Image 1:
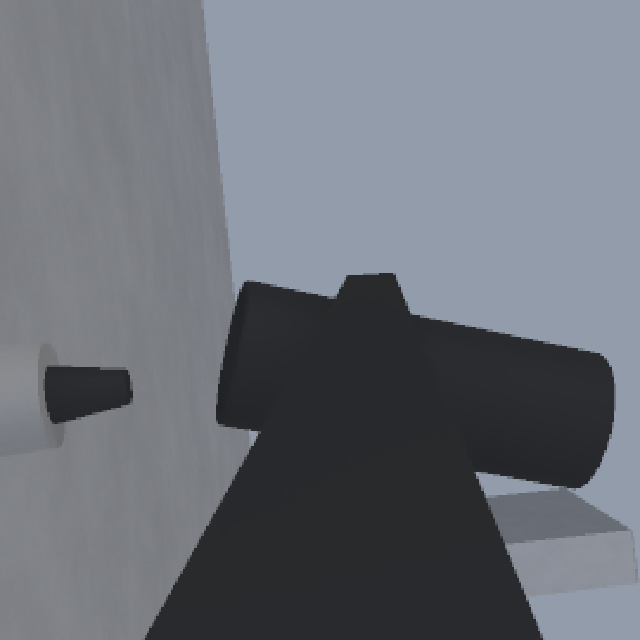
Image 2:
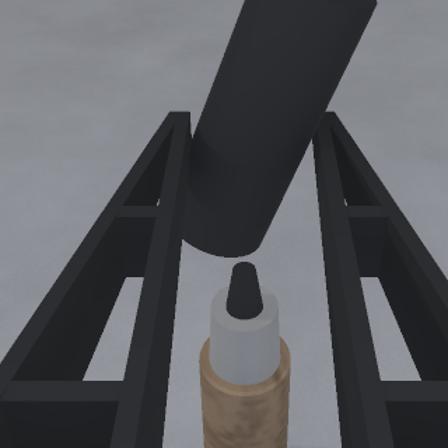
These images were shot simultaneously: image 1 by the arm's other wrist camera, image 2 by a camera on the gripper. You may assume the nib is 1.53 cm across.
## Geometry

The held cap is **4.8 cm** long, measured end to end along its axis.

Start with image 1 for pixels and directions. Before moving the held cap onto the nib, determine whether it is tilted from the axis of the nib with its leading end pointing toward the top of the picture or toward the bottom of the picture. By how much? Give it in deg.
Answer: Up, 17 degrees
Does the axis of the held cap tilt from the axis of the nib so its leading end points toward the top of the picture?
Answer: Yes
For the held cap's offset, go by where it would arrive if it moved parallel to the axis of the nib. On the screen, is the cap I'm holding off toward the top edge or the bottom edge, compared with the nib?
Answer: top
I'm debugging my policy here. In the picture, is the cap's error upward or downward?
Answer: Upward
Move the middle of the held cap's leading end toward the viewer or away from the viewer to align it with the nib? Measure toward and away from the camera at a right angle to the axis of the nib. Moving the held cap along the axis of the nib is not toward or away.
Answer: Away
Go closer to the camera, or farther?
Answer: Farther.
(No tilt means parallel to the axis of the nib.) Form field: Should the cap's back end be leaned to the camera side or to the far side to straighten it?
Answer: The back end should be leaned 11° to the camera side.
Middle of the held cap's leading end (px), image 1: (230, 351)
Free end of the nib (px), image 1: (128, 386)
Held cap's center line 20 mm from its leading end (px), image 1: (383, 381)
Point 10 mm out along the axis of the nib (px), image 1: (205, 378)
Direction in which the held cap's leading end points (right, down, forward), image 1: [-0.96, -0.20, -0.21]
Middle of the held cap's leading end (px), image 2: (214, 222)
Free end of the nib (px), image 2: (244, 269)
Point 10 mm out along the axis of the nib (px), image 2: (243, 229)
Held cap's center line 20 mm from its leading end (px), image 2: (253, 133)
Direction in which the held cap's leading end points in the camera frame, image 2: [-0.35, 0.81, 0.48]
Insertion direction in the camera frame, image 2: [0.00, 0.85, 0.52]
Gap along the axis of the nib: 14.1 mm
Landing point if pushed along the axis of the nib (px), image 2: (216, 280)
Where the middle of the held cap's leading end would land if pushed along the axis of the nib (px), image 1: (118, 364)
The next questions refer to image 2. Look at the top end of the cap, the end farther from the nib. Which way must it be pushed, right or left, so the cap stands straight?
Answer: Left
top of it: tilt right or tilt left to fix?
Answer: left
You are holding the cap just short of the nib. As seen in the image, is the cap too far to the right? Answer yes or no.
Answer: No
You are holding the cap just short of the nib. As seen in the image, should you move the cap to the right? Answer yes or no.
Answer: Yes
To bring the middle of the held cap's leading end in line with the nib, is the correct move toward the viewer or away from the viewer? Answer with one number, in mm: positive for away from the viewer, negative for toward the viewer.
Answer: 2.9
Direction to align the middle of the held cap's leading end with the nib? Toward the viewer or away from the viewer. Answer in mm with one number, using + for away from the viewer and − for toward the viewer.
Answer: 2.9
